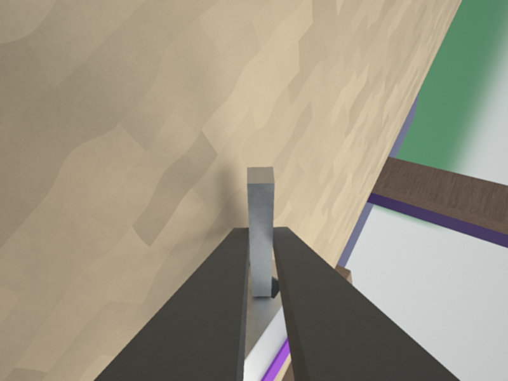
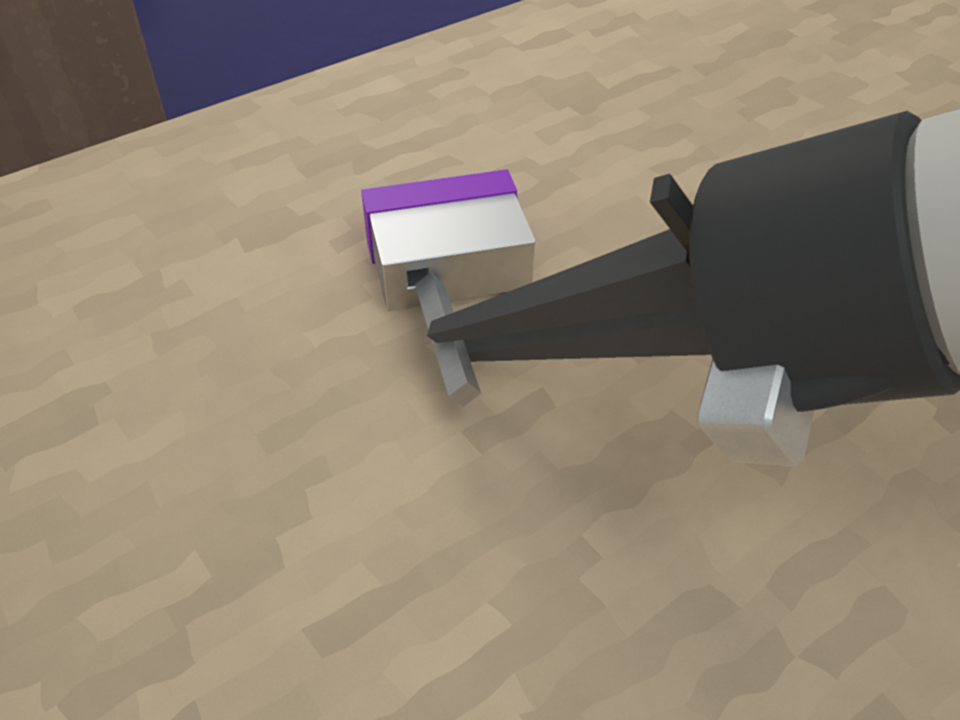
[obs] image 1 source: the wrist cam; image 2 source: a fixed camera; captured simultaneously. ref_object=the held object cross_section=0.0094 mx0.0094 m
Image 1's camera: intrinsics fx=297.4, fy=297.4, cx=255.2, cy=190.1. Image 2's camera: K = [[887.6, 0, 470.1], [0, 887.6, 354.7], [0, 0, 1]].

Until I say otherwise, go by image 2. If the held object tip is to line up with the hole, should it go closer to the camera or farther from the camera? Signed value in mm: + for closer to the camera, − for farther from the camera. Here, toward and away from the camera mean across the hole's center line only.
3.5
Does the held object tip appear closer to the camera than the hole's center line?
No
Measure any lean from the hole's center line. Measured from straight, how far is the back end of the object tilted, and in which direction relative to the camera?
4°, toward the camera
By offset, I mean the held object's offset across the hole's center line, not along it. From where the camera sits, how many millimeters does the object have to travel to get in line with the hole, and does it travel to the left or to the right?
3.9 mm, to the left
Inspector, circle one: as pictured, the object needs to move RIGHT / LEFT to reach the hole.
Left
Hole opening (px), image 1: (270, 286)
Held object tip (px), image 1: (261, 287)
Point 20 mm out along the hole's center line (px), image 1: (268, 261)
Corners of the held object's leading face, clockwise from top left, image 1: (252, 279), (270, 279), (271, 296), (252, 296)
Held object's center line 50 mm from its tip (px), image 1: (260, 218)
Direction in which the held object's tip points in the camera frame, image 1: [0.02, 0.76, 0.65]
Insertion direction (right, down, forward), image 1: [0.08, 0.79, 0.61]
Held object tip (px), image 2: (429, 284)
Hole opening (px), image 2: (418, 278)
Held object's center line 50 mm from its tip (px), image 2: (453, 357)
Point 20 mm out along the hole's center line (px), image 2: (427, 308)
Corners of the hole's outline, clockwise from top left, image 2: (407, 271), (428, 268), (429, 284), (408, 288)
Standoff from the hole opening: 1.8 mm
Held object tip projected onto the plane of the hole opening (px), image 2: (428, 281)
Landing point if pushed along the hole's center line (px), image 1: (261, 289)
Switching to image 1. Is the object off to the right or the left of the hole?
It's off to the left.
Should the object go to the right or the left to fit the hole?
It should go to the right.
